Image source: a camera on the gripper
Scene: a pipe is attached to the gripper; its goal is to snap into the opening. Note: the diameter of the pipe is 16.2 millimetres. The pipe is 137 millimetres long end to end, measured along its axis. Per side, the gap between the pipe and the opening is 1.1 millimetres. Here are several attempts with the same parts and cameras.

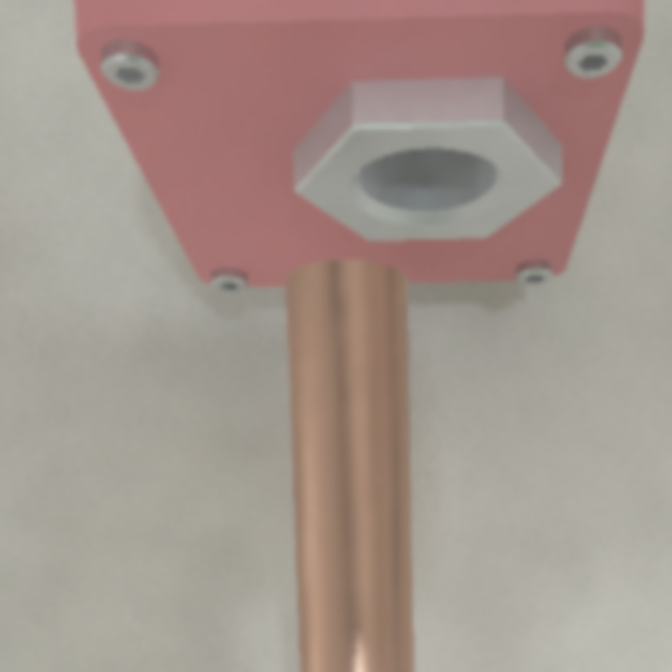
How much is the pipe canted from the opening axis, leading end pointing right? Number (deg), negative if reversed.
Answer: 0
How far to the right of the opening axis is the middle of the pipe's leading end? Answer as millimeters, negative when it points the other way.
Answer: -11.0
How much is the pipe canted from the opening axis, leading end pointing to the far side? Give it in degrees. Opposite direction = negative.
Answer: -3
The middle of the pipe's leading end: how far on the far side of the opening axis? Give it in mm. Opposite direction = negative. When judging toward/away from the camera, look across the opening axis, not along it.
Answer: -1.6
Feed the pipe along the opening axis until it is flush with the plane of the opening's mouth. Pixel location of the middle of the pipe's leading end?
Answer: (343, 184)

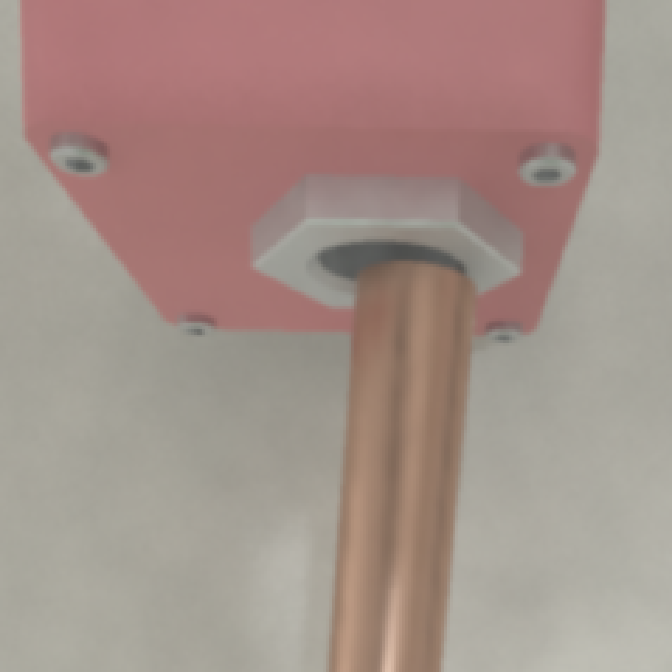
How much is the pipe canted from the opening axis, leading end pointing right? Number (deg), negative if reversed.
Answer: 4
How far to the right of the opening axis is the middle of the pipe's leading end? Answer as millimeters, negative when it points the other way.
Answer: 4.1
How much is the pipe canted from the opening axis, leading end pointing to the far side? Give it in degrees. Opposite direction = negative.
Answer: 0
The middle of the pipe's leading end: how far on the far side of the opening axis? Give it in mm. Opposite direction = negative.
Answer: 1.0
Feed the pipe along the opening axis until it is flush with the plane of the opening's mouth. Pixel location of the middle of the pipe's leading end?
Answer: (417, 275)

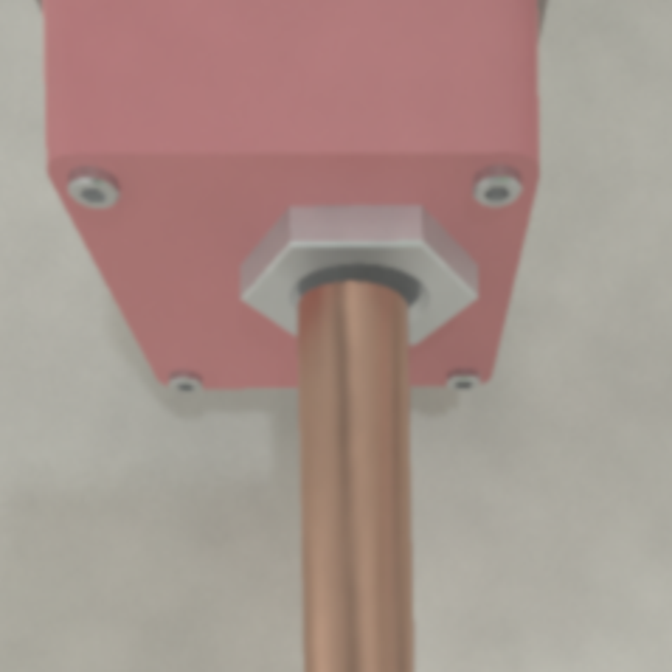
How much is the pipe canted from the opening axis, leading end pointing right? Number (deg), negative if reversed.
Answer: 0
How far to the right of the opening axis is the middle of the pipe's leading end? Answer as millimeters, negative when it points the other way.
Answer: -1.1
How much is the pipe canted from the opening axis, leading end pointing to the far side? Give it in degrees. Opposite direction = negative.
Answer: 0
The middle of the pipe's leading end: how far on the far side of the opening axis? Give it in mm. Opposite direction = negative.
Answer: -5.3
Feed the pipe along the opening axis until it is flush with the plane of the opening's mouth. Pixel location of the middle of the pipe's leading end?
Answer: (352, 282)

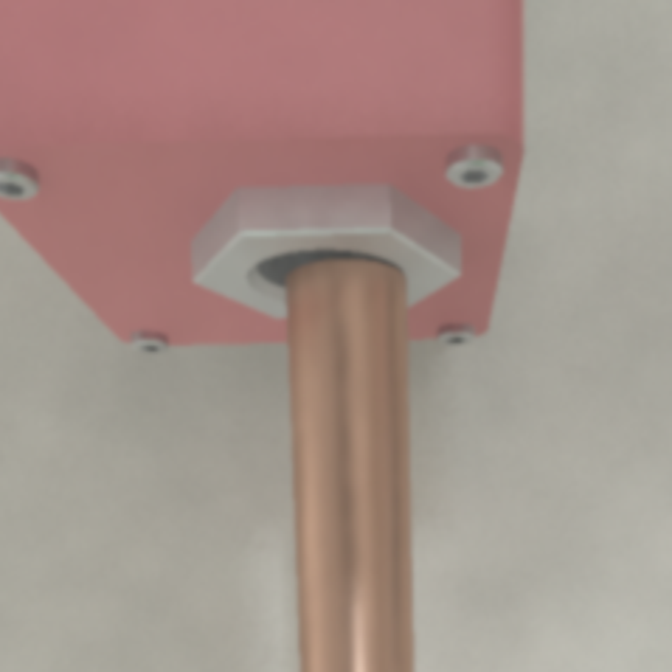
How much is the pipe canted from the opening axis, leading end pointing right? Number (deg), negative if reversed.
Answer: 0
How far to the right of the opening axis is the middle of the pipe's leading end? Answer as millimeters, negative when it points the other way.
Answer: 2.6
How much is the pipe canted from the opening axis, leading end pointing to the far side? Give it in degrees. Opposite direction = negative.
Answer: 0
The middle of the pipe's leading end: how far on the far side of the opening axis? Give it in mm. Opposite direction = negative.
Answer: 0.1
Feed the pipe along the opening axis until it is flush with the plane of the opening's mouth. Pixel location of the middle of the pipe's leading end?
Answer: (346, 280)

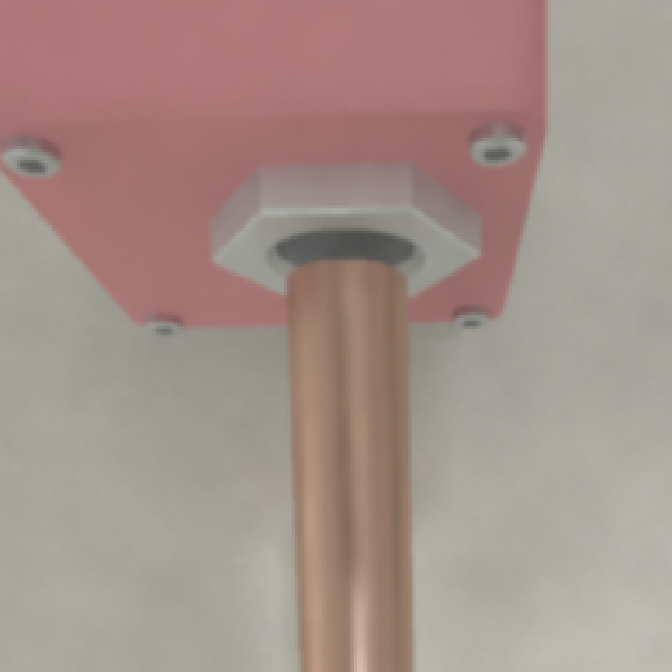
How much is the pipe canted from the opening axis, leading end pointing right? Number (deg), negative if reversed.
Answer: 0
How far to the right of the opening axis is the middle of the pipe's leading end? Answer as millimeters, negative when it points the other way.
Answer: 0.0
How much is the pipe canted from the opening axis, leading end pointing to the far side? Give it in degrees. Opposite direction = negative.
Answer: 0
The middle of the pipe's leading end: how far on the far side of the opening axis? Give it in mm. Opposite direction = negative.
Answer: 0.0
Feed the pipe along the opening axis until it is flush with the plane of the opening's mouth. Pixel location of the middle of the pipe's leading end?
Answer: (345, 260)

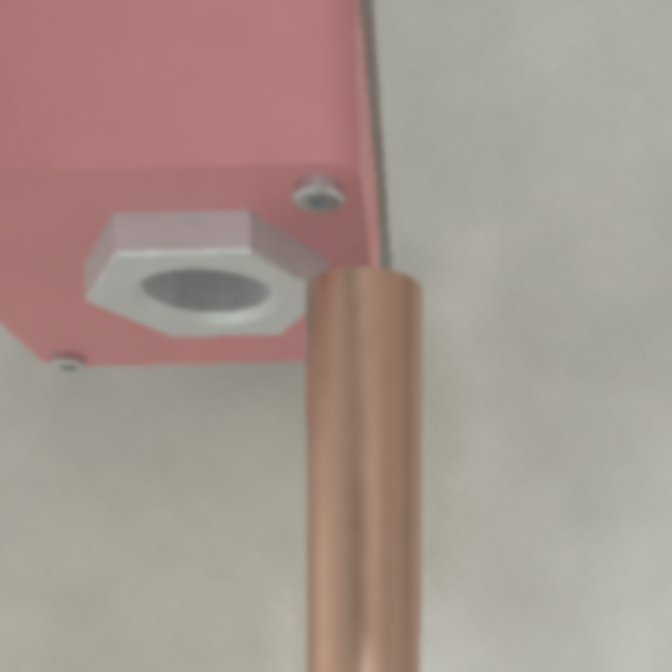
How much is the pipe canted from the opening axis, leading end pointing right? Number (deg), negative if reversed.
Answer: 1
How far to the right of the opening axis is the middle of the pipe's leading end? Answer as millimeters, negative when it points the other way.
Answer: 22.1
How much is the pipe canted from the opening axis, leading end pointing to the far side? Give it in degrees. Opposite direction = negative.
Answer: 0
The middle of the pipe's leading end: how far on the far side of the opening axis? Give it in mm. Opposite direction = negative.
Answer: -11.8
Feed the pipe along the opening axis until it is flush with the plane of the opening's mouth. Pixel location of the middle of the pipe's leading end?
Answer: (363, 269)

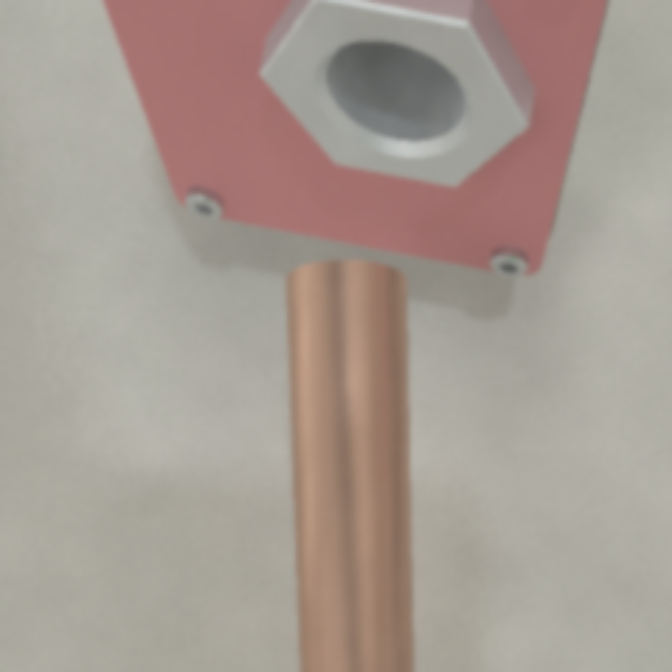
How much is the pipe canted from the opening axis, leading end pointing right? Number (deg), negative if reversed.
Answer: -13
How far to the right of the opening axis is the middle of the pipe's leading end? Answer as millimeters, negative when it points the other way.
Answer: -1.7
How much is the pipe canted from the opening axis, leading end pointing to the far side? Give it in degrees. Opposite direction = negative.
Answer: -8
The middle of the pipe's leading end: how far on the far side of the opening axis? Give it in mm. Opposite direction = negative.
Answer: 3.4
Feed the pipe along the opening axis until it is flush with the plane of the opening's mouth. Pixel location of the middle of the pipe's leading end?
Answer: (378, 116)
